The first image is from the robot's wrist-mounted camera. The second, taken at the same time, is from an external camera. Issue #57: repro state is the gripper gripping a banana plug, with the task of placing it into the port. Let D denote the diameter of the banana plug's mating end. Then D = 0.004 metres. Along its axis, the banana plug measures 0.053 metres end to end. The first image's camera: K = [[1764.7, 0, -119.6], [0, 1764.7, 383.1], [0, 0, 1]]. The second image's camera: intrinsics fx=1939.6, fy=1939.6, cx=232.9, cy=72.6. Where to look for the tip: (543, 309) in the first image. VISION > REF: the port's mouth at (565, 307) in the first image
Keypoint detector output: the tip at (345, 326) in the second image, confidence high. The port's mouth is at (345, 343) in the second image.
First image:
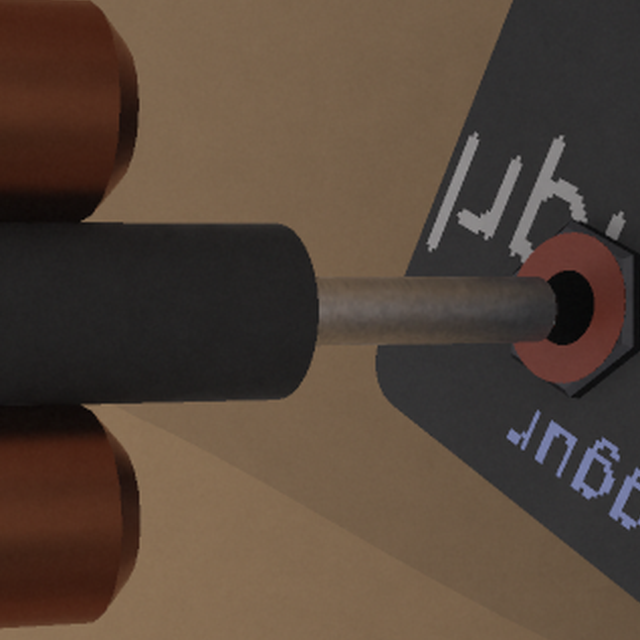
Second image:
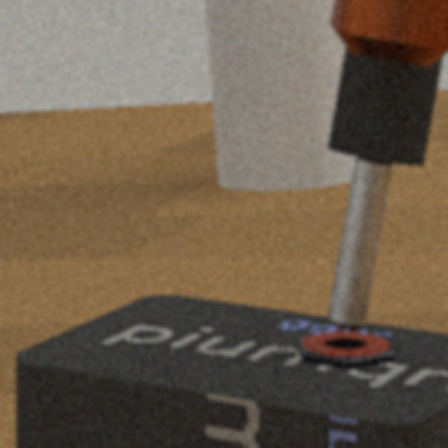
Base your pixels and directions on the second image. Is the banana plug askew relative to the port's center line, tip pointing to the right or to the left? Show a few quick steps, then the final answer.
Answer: Tip at (345, 326)
20 mm back along its center line: (378, 137)
If it were straight, that would be at (348, 137)
The difference has a component of 30.1 px to the right
At about 9.73 px/mm, that's 30.1 / 9.73 = 3.1 mm
Its back end leans asin(3.1 / 20) = 9° that way, so its tip points to the left
=> Left
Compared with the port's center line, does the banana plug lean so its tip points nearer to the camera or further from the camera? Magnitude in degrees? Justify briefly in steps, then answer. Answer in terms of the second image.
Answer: If it were straight, the banana plug would be seen about 75° from end-on
It's seen about 80° from end-on
Its back end leans 80 - 75 = 5° further from the camera, so its tip points nearer to the camera
=> 5° nearer
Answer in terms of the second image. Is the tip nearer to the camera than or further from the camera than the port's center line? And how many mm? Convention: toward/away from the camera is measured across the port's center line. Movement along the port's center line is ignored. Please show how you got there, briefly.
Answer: The second image: tip at (345, 326), port at (345, 343)
The first image: tip at (543, 309), port at (565, 307)
Let g be the gap along the axis, d the offset away from the second image's camera, and s the offset to the right in the second image
s ≈ -0.1 mm
In the second image it looks 1.8 mm out along the axis: 0.96 g + 0.27 d = 1.8
In the first image it looks 0.2 mm across the axis (down is positive): 1.0 d + 0.07 s = 0.2
Solving: g = 1.8 mm, d = 0.2 mm
=> 0.2 mm further
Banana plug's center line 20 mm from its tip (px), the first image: (242, 312)
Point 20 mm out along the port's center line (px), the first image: (300, 277)
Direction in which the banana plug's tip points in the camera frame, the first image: [0.96, -0.02, 0.27]
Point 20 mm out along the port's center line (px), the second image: (349, 154)
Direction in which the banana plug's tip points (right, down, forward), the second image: [-0.17, 0.98, 0.05]
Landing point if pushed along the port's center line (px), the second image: (345, 343)
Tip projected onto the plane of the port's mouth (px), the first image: (565, 311)
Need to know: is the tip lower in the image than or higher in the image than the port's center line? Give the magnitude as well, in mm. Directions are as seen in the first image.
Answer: 0.2 mm lower
